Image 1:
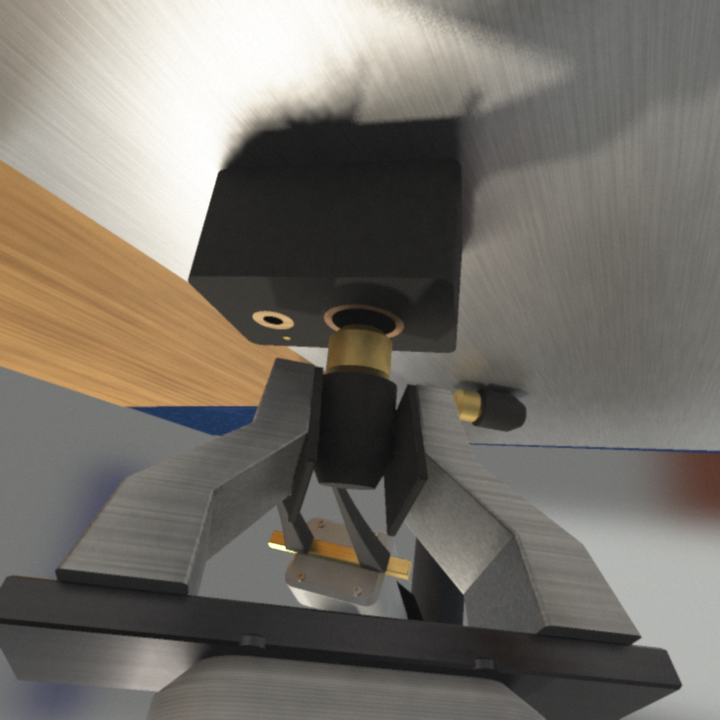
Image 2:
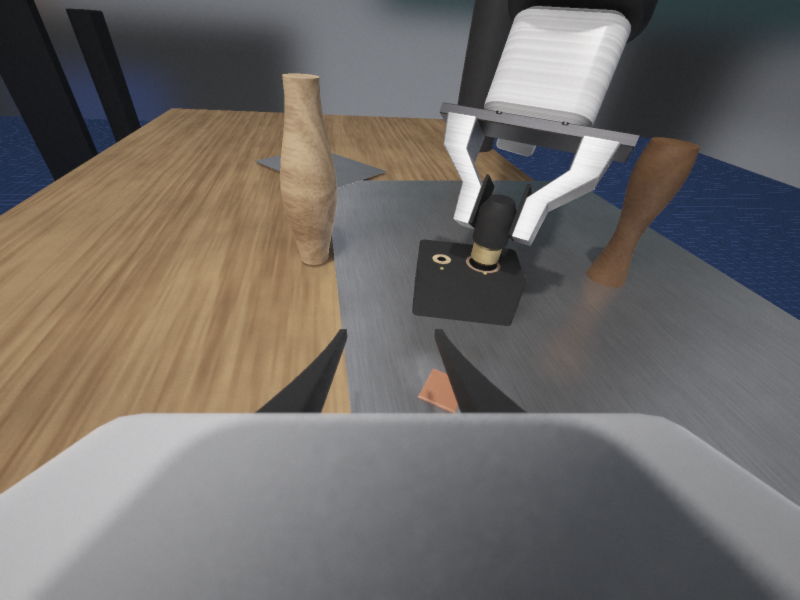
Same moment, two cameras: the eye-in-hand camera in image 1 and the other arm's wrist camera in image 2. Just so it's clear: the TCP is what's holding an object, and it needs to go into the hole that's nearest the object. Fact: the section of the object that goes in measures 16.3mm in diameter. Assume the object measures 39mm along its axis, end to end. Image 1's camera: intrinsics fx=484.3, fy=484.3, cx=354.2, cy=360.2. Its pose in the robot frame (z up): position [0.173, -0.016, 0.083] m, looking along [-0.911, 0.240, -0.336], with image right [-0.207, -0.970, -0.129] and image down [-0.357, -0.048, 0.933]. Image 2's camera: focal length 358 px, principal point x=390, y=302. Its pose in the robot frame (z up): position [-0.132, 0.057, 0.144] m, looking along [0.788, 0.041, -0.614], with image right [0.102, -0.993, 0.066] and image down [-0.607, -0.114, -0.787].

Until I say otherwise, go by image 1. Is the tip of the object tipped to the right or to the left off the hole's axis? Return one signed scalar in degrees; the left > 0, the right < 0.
+2

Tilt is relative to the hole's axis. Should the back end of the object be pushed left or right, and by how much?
Left, 2°
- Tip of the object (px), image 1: x=361, y=333
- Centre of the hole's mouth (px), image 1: x=363, y=323
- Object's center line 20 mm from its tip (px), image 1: x=354, y=408
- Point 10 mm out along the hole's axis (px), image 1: x=358, y=358
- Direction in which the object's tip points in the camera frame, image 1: [0.09, -0.94, 0.33]
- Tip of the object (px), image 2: x=483, y=260
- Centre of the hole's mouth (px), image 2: x=483, y=263
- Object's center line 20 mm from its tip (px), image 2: x=492, y=230
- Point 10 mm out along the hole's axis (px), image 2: x=486, y=249
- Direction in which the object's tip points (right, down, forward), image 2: [-0.10, 0.77, 0.63]
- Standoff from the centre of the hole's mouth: 3 mm
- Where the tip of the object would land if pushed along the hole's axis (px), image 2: x=482, y=264
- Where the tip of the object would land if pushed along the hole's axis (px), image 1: x=362, y=324

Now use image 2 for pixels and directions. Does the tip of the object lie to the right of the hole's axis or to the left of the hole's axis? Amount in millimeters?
0 mm
